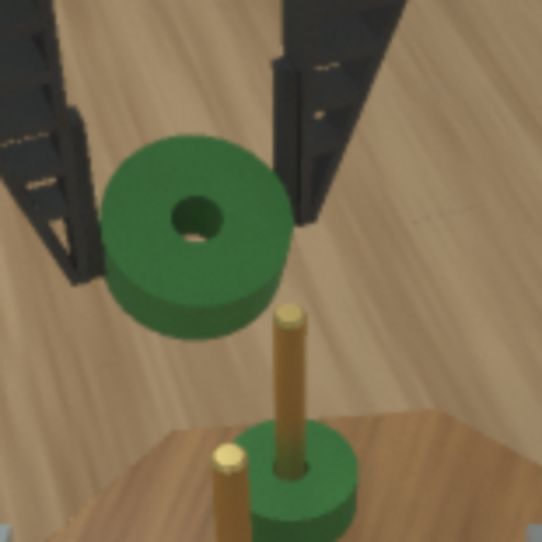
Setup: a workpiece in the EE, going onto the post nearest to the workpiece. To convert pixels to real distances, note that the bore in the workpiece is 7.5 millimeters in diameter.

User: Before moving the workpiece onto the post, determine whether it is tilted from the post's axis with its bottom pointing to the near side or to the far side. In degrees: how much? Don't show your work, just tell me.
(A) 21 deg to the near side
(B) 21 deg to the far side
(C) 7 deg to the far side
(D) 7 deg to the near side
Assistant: B
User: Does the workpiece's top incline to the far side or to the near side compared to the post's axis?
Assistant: Near side
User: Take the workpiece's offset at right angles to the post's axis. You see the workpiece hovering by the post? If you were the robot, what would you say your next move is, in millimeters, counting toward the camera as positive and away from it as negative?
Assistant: +10.8 mm
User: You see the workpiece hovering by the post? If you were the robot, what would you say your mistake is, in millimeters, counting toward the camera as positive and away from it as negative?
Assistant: -10.8 mm
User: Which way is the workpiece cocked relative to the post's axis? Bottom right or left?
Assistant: Left
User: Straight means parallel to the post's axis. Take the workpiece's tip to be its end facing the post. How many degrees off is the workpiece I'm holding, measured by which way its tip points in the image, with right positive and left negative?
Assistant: -6°
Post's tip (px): [228, 455]
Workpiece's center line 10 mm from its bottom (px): [196, 224]
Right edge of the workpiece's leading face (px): [282, 256]
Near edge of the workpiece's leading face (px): [194, 341]
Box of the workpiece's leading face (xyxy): [100, 177, 282, 341]
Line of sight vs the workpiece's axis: 29 deg
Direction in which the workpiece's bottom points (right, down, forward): [-0.11, 0.30, 0.95]
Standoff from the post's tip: 33.2 mm
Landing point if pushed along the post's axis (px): [203, 408]
